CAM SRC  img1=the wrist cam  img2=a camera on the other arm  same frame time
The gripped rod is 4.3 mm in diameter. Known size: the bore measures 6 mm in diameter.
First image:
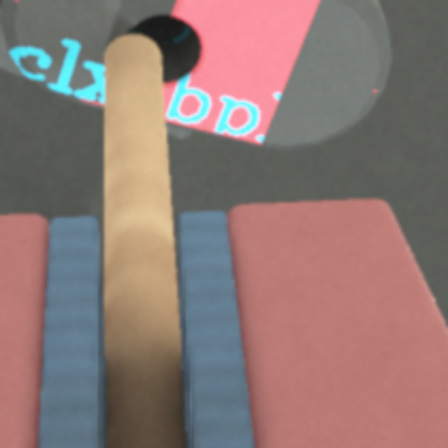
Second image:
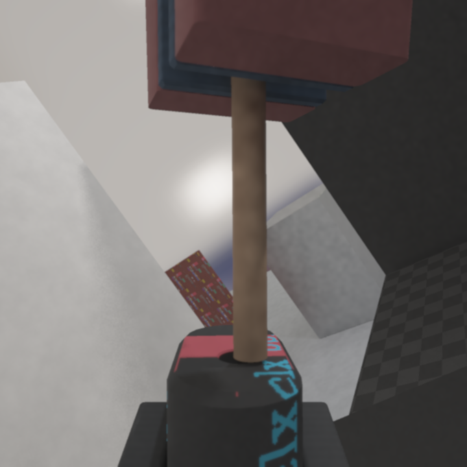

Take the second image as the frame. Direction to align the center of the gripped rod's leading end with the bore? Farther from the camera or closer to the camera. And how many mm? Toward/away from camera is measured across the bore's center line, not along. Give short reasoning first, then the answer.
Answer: The second image: tip at (250, 356), bore at (241, 355)
The first image: tip at (132, 59), bore at (162, 51)
Let g be the gap along the axis, d the offset away from the second image's camera, and s the offset to the right in the second image
s ≈ 1.1 mm
In the second image it looks -0.1 mm out along the axis: 0.95 g + 0.31 d = -0.1
In the first image it looks -2.3 mm across the axis (right is positive): 0.91 d - 0.42 s = -2.3
Solving: g = 0.6 mm, d = -2.0 mm
Final answer: 2.0 mm farther
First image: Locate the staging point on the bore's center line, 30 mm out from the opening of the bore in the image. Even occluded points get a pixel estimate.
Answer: (181, 309)
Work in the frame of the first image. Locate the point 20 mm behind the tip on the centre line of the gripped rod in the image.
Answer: (138, 218)
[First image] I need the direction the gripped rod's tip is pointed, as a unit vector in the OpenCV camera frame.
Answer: [-0.08, -0.48, 0.87]
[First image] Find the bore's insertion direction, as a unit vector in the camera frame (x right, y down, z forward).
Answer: [-0.08, -0.48, 0.87]
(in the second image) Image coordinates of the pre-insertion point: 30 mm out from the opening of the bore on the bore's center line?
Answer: (239, 123)
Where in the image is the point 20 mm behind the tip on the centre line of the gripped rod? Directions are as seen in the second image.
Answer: (249, 195)
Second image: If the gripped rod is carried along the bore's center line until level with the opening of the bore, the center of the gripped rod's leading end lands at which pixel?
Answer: (250, 360)
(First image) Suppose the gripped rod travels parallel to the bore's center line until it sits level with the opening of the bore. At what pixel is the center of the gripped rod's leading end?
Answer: (132, 55)
